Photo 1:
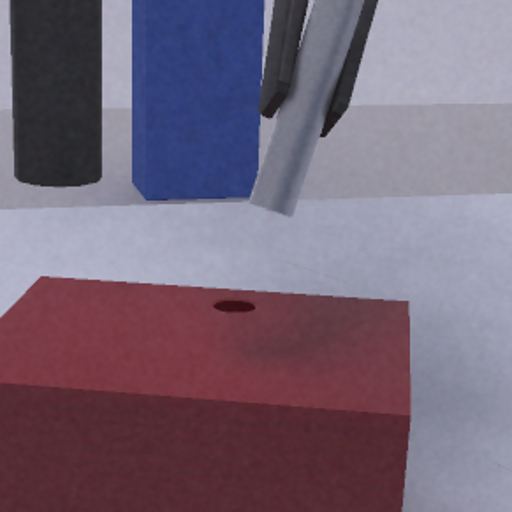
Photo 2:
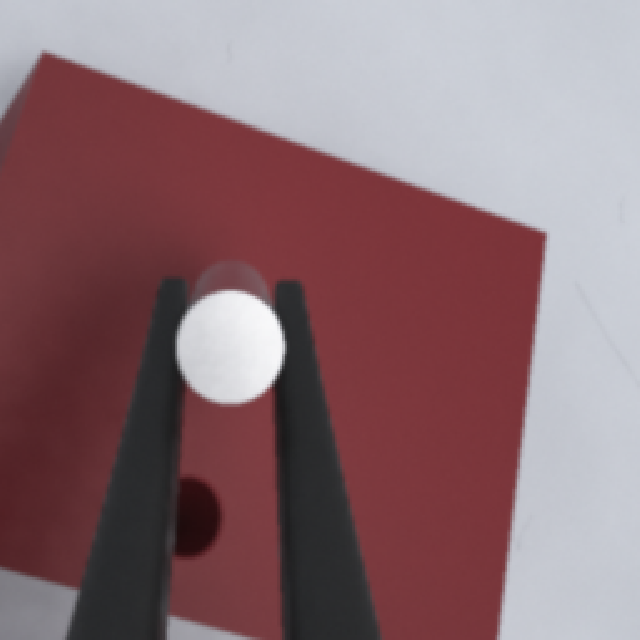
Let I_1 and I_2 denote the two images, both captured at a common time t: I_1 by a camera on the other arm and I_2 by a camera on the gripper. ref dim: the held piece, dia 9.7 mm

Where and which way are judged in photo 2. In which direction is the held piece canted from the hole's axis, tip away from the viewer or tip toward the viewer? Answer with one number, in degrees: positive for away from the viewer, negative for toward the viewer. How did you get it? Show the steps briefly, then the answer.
Tip at (231, 299)
30 mm back along its center line: (230, 324)
If it were straight, that would be at (319, 261)
The difference has a component of 90.7 px toward the viewer
At about 8.75 px/mm, that's 90.7 / 8.75 = 10.4 mm
Its back end leans asin(10.4 / 30) = 20° that way, so its tip points away from the viewer
Answer: 20
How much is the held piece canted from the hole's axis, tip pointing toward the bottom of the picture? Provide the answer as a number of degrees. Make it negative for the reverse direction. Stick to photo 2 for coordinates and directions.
-9
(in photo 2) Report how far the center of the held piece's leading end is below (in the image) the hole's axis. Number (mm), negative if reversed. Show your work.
Tip at (231, 299), hole at (188, 516)
Gap along the axis ≈ 29.0 mm
Pushed straight in, it lands at (169, 325)
Its miss has a component of 192.1 px toward the top of the picture
Scale that way ≈ 7.44 px/mm
Offset = 192.1 / 7.44 = 25.8 mm
Answer: -25.8
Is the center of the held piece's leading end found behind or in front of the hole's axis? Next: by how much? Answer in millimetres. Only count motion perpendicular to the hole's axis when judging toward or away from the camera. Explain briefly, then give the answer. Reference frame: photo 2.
Photo 2: tip at (231, 299), hole at (188, 516)
Photo 1: tip at (270, 210), hole at (234, 305)
Let g be the gap along the axis, d the offset away from photo 2's camera, and s the offset downward in photo 2
s ≈ -25.8 mm
In photo 2 it looks 3.7 mm out along the axis: 0.29 g + 0.93 d + 0.22 s = 3.7
In photo 1 it looks 19.7 mm out along the axis: 0.95 g - 0.09 d + 0.3 s = 19.7
Solving: g = 29.0 mm, d = 1.0 mm
Answer: behind, 1.0 mm
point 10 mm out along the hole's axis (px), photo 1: (235, 264)
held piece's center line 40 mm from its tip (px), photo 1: (332, 21)
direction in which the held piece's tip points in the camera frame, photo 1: [-0.31, 0.94, 0.10]
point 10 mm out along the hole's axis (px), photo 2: (209, 518)
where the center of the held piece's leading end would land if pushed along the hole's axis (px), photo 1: (264, 342)
